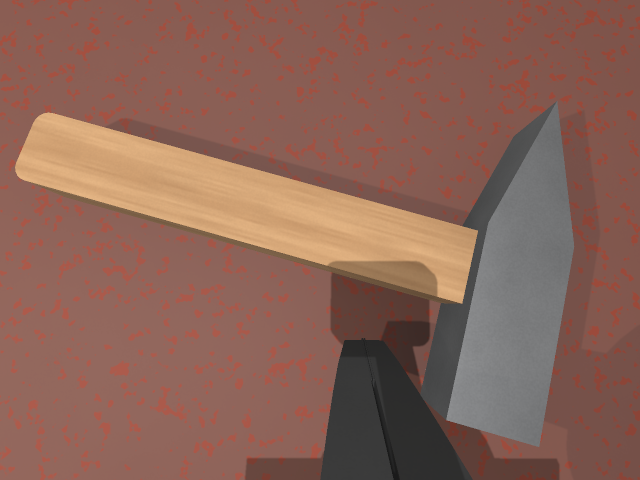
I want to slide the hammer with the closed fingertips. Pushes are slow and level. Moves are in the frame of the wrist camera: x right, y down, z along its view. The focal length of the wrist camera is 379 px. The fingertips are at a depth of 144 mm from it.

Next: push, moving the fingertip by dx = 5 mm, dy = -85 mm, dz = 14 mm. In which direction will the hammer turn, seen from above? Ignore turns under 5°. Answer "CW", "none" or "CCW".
CW

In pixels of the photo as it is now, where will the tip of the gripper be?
(369, 139)

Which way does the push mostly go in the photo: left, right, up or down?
up

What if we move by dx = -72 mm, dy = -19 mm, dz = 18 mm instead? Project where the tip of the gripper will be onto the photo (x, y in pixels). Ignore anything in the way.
(189, 298)
